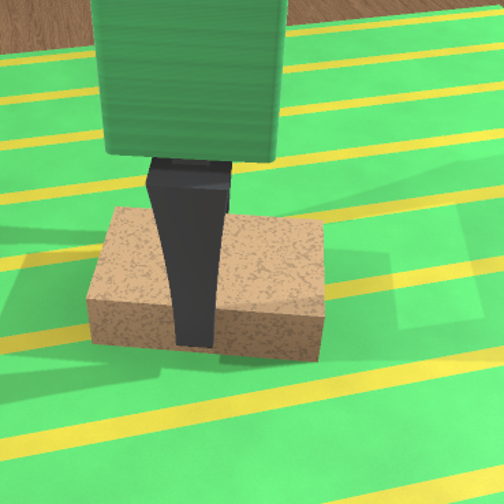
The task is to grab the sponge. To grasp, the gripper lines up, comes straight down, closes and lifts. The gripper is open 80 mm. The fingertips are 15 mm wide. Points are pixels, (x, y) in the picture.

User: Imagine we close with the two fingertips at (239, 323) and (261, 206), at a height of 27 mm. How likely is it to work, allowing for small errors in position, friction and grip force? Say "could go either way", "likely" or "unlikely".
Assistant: could go either way
